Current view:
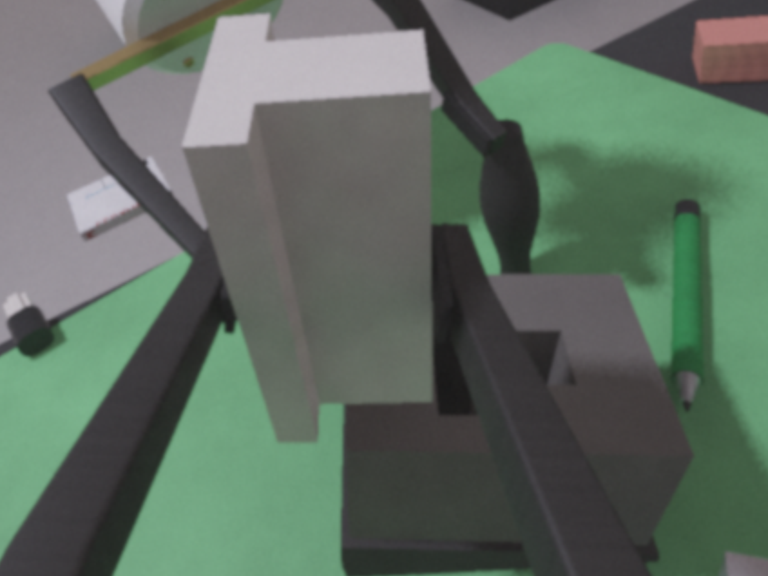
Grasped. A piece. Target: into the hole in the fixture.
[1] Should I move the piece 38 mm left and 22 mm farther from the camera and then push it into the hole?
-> No. That move goes the wrong way. Swing the piece's rear end 3° right and 5° farther from the camera, pivoting on its tip. Move the piece 38 mm right and 22 mm farther from the camera. Then guide it straight in.
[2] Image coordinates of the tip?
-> (355, 371)
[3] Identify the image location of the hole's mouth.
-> (500, 356)
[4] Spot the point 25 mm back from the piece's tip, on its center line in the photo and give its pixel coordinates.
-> (347, 313)
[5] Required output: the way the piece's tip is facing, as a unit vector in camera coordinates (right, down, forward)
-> [0.11, 0.73, 0.67]
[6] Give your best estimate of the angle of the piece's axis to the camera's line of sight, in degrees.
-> 32
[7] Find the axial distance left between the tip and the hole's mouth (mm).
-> 15
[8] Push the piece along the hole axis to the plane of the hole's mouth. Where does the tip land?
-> (356, 404)
